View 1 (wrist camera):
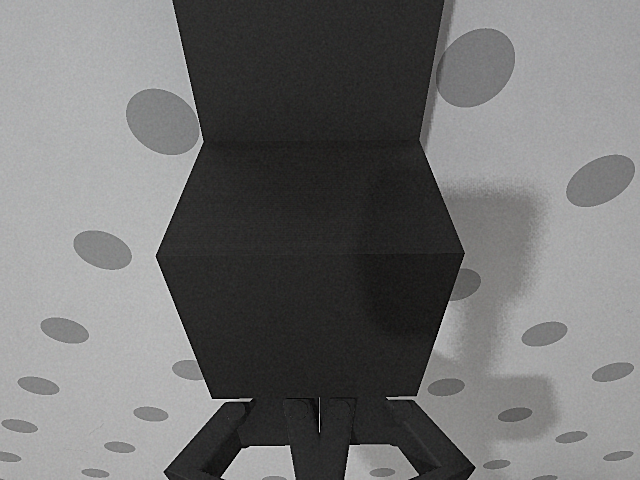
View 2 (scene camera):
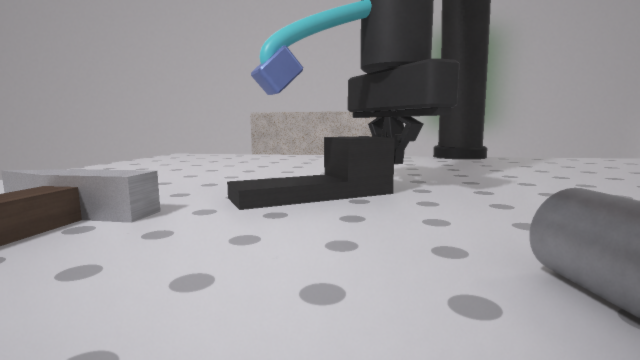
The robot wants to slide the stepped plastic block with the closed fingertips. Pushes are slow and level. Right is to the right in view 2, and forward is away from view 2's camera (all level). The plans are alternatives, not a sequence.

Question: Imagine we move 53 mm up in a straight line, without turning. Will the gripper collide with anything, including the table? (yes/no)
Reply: no

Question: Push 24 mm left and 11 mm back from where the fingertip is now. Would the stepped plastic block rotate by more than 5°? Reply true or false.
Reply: false

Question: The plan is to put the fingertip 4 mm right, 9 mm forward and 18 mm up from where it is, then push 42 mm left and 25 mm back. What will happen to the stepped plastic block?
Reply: It slides along with almost no turn.

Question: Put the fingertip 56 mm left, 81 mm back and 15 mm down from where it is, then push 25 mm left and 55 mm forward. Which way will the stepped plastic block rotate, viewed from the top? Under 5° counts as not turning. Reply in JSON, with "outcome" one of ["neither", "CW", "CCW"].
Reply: {"outcome": "CW"}

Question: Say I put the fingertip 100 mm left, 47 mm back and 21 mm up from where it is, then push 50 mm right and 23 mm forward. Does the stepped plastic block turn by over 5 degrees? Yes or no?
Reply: No

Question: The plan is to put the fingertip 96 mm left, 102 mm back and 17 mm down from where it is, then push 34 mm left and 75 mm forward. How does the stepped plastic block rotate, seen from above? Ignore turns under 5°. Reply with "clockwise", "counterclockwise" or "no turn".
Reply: clockwise
